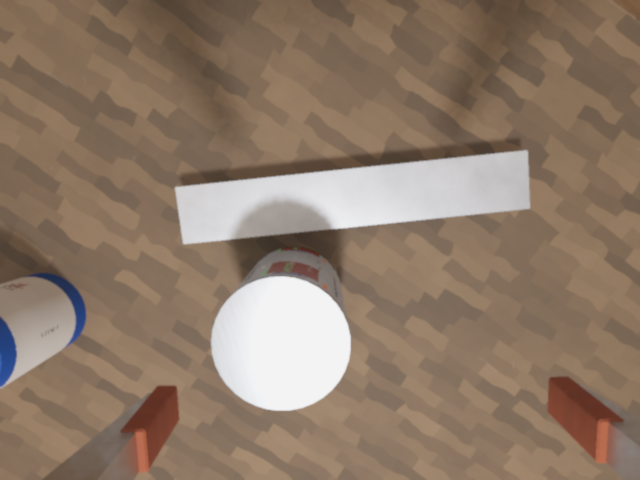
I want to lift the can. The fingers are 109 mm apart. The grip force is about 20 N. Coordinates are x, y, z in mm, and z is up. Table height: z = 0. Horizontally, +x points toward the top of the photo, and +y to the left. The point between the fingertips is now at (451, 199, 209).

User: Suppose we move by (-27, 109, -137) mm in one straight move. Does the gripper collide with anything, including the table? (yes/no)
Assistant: yes

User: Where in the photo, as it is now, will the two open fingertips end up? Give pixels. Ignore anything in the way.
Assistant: (80, 331) and (254, 327)
